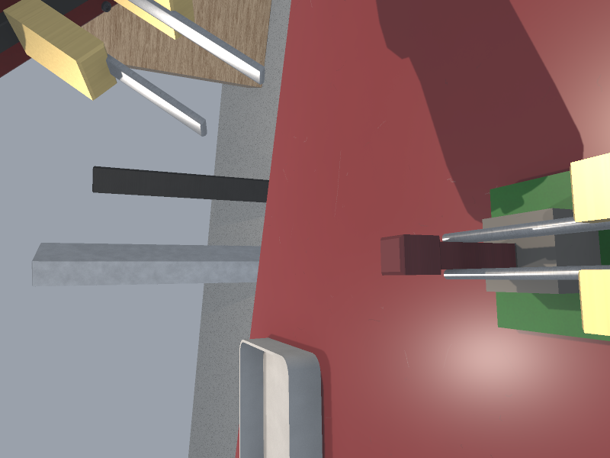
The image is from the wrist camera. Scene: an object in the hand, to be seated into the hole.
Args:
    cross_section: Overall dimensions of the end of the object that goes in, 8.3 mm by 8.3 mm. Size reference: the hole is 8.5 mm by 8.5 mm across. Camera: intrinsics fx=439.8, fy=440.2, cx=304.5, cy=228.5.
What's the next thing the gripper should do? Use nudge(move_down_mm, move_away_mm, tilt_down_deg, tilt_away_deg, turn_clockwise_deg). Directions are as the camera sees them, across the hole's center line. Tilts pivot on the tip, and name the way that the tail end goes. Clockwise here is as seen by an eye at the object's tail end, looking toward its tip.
nudge(0.0, -0.1, 0, 0, 0)
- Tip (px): (505, 256)
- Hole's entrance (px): (506, 256)
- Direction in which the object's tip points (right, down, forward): [0.91, 0.03, 0.40]
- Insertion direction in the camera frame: [0.91, 0.03, 0.40]
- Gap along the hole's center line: 0 mm
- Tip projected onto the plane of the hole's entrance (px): (506, 256)
